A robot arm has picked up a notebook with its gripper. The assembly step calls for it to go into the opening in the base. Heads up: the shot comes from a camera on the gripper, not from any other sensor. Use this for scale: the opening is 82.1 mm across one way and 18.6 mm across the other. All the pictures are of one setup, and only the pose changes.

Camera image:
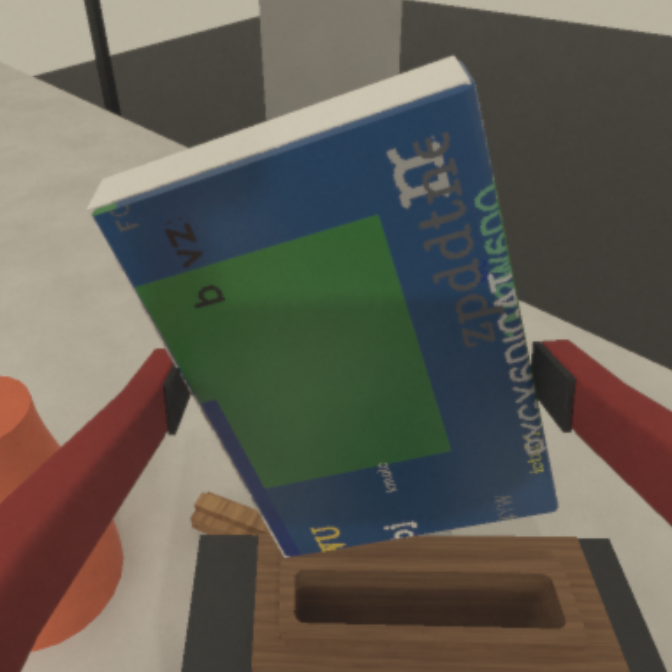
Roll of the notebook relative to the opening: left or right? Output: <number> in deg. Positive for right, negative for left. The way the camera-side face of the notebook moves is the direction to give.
0
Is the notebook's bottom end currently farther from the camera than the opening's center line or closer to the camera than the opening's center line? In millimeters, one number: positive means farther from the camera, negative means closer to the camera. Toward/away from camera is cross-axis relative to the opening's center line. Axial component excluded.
6.2
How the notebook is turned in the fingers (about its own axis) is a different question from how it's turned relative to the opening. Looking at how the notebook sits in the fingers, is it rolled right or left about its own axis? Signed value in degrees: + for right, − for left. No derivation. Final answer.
0
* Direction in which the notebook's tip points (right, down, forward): [0.37, 0.77, 0.52]
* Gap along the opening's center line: 31.6 mm

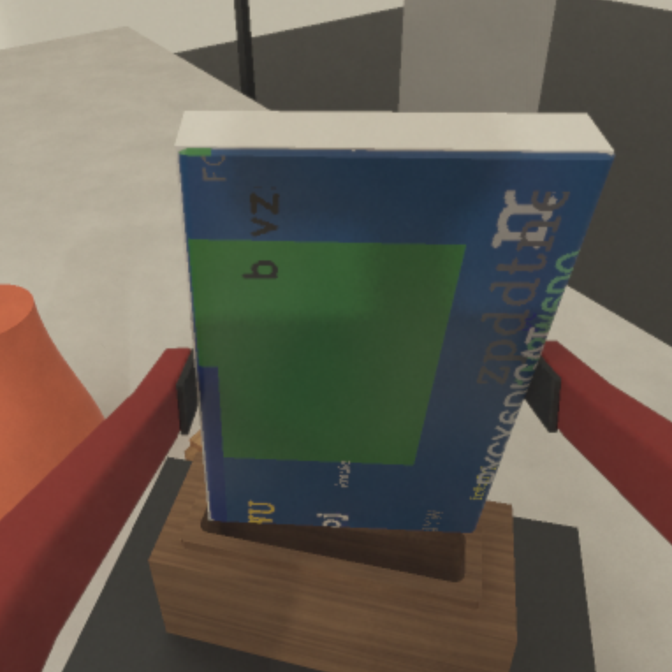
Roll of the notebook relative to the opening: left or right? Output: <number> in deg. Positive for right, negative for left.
12
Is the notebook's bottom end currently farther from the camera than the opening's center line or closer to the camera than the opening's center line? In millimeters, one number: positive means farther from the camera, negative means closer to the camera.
3.6
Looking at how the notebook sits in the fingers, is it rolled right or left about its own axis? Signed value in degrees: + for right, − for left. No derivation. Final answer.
0
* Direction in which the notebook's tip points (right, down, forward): [0.02, 0.76, 0.65]
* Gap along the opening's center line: 8.5 mm

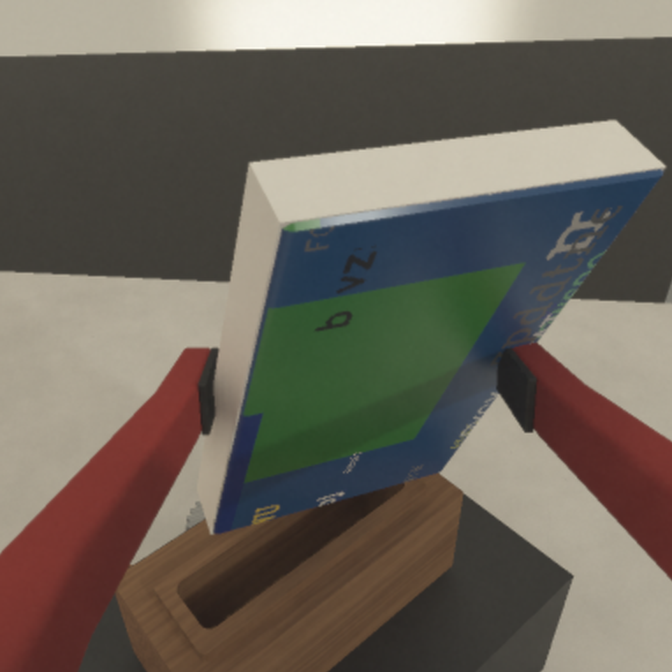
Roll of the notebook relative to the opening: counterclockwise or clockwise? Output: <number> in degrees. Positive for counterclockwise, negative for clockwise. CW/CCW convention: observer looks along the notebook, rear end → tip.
-18
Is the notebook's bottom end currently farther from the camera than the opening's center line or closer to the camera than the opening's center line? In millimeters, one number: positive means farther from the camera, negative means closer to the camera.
11.6
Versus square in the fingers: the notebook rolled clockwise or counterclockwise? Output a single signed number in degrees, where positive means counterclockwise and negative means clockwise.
21
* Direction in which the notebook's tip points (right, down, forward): [-0.12, 0.64, 0.76]
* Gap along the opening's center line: 11.9 mm

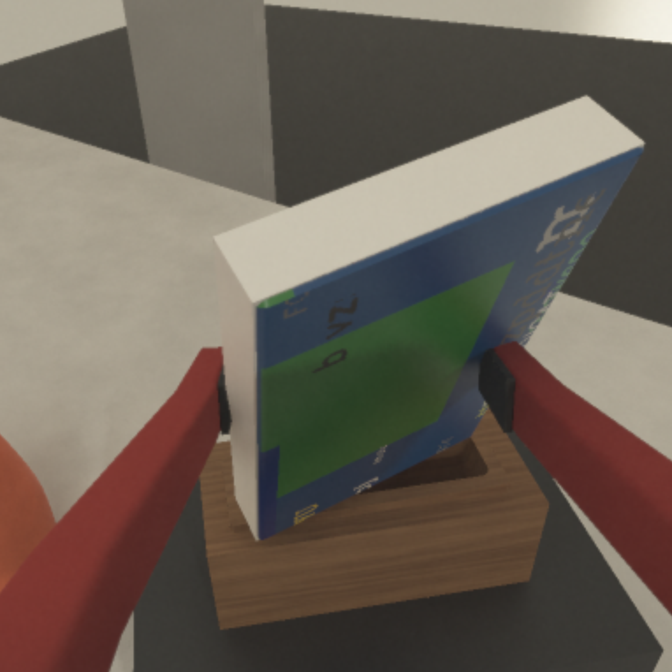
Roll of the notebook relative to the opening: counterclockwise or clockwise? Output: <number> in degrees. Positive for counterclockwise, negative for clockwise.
18
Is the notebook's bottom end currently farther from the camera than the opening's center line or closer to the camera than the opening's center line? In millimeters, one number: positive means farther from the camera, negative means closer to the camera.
-3.3
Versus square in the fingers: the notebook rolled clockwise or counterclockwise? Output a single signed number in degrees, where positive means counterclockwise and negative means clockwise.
28
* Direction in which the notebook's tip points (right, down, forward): [0.03, 0.58, 0.82]
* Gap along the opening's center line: 6.5 mm

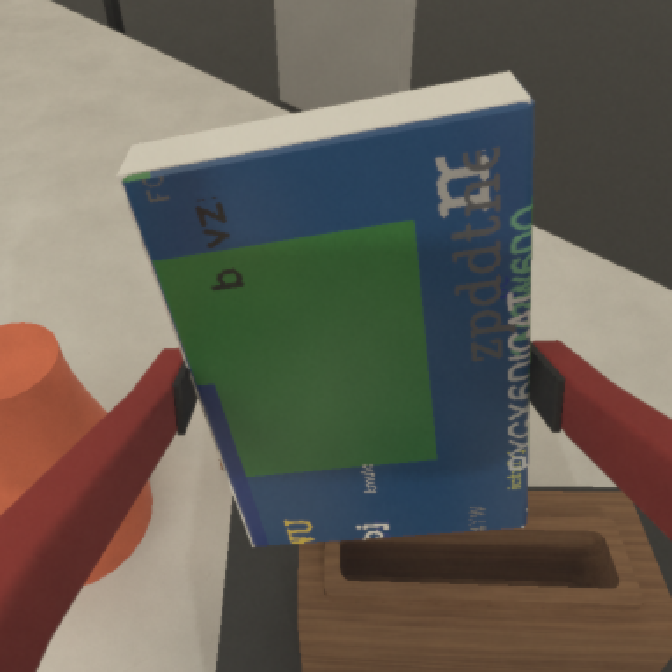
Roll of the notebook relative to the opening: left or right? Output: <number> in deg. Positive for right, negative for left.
1
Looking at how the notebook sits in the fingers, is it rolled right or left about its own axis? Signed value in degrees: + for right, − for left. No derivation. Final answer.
0
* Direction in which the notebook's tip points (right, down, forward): [0.23, 0.79, 0.56]
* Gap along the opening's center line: 15.9 mm

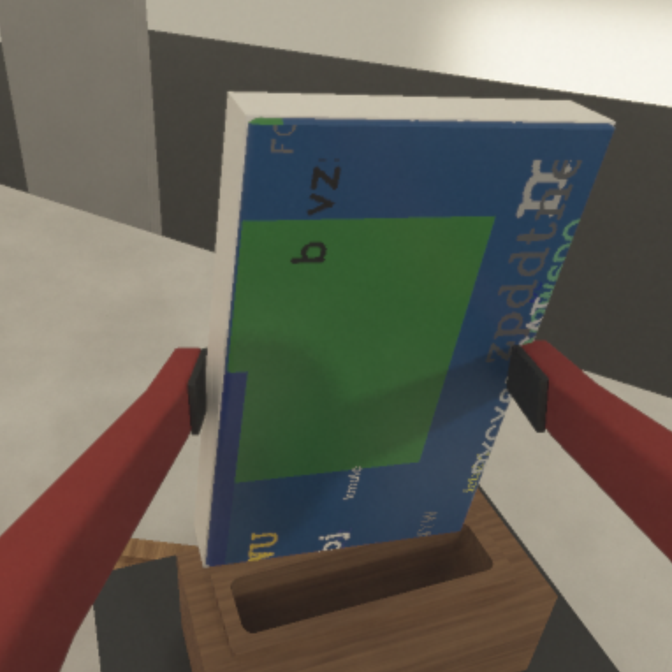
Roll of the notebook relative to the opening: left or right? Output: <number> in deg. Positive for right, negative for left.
-3
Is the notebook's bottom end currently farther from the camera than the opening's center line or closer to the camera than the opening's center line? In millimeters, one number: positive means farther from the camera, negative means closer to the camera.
1.1
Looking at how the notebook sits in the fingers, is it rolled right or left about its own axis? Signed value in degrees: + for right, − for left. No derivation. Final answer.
18
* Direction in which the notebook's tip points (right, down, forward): [-0.09, 0.85, 0.52]
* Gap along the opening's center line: 16.9 mm

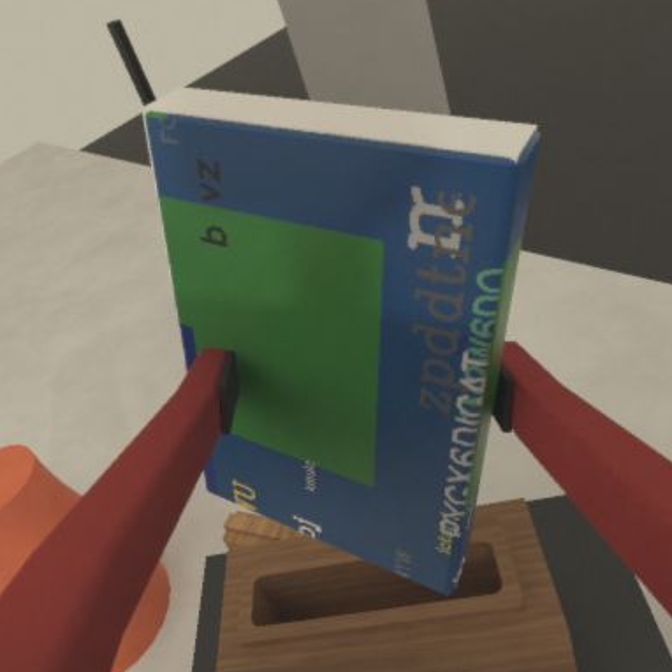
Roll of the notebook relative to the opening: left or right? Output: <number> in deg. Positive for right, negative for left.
-27
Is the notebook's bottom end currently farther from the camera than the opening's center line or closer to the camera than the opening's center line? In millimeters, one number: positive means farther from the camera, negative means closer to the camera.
1.9
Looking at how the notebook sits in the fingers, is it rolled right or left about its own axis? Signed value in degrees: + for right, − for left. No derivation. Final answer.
-27
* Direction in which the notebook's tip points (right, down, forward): [0.08, 0.82, 0.56]
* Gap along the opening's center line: 34.3 mm

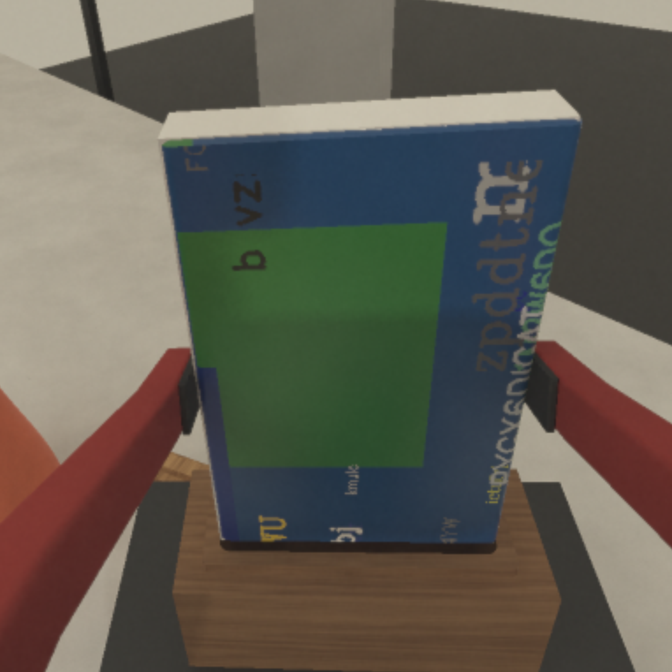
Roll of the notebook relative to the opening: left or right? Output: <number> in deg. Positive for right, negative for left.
0
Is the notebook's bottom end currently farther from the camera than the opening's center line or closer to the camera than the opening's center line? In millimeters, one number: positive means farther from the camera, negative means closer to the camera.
0.0
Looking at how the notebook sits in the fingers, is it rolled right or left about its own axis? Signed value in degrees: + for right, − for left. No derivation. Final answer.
0
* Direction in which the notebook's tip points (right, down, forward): [0.08, 0.82, 0.56]
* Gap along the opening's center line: 2.8 mm
